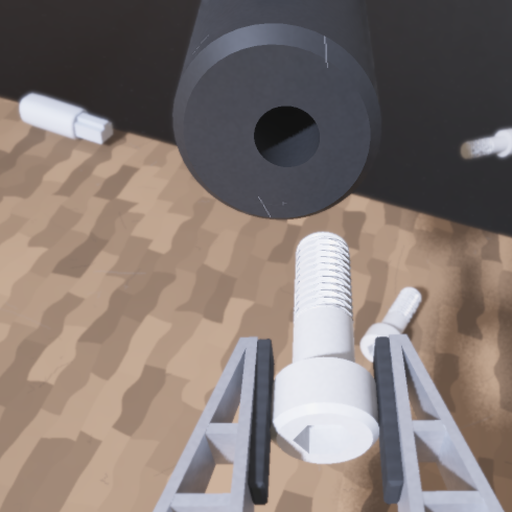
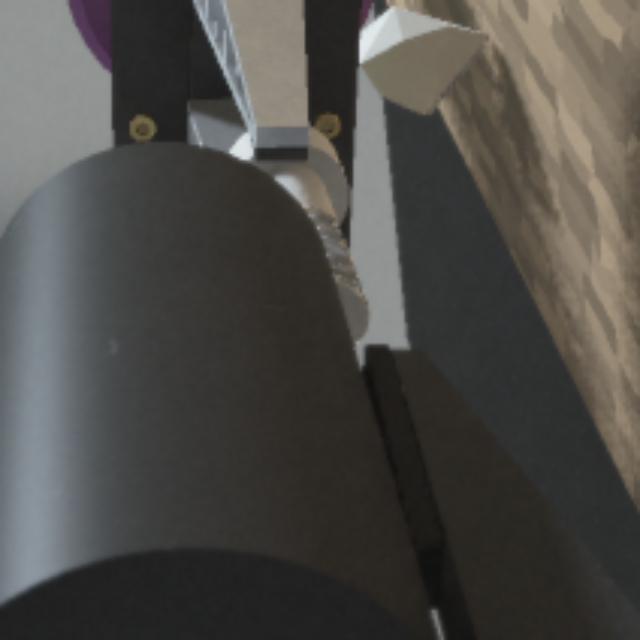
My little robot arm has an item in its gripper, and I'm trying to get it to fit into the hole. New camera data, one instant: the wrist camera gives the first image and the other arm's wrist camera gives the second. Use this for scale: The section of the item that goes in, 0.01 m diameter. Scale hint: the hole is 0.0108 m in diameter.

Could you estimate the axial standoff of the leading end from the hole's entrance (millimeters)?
6.7 mm
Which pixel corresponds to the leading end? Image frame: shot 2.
[325, 320]
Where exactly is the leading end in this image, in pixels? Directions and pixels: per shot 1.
[322, 252]
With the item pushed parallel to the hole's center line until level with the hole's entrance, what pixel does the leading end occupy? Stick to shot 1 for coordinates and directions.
[322, 228]
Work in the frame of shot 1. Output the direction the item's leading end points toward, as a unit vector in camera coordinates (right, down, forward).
[0.01, -0.79, 0.61]
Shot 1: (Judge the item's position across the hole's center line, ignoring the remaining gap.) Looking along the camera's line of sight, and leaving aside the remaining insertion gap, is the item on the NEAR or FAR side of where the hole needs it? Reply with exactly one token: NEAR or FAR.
FAR
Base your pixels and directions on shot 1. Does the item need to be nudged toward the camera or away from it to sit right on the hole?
Toward it
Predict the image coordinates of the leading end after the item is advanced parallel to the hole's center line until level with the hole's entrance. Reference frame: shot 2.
[334, 352]
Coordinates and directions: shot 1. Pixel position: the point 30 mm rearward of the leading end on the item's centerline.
[324, 384]
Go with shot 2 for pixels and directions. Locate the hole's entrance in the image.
[152, 306]
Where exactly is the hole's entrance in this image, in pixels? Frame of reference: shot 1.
[286, 137]
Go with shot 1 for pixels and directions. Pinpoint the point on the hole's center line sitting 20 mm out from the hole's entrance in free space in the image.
[283, 216]
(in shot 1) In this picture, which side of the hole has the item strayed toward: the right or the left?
It has strayed toward the right.
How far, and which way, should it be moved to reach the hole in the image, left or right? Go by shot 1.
6.4 mm left
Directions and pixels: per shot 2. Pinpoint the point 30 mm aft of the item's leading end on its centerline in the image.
[289, 202]
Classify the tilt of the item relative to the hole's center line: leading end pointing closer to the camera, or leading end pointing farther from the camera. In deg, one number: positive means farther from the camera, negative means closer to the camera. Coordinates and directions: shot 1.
+1
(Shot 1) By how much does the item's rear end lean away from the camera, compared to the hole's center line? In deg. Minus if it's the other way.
-1
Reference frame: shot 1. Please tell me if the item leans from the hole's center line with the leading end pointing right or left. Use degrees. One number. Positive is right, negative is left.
0
